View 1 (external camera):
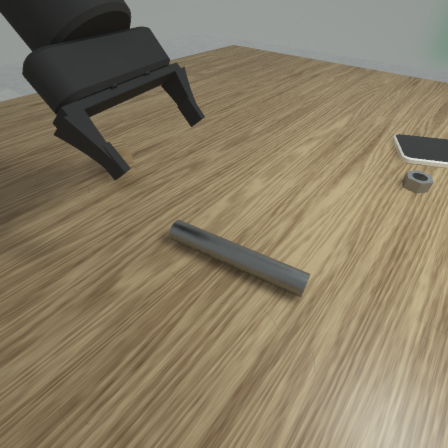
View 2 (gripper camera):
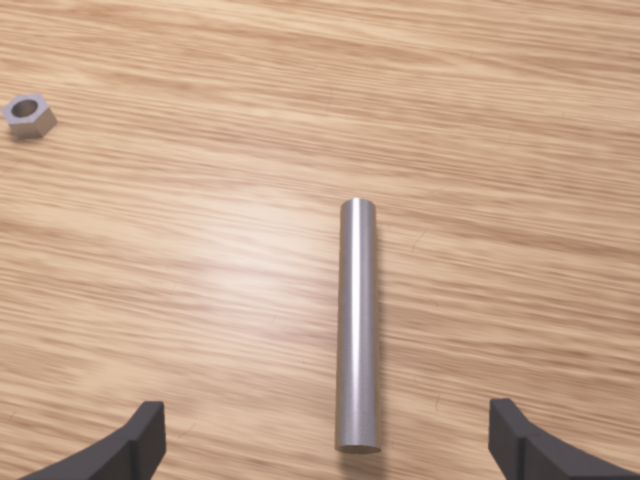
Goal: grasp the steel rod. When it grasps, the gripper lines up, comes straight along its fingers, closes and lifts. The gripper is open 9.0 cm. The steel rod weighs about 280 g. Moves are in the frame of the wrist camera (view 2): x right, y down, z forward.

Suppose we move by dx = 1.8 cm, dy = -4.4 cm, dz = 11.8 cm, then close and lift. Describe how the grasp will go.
It's held firmly, and lifts cleanly.

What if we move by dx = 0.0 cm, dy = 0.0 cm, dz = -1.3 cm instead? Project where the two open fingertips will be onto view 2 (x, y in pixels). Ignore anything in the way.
[150, 445] and [505, 443]

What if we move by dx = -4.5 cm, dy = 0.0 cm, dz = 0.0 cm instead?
[5, 426] and [327, 424]

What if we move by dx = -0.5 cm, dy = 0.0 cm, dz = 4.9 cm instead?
[190, 379] and [430, 377]

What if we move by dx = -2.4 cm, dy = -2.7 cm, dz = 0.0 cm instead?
[81, 329] and [402, 326]

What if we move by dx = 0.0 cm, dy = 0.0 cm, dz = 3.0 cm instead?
[191, 395] and [458, 392]

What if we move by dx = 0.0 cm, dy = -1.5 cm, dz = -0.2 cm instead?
[163, 375] and [490, 372]

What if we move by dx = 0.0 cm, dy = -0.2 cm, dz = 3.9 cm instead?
[198, 382] and [452, 380]
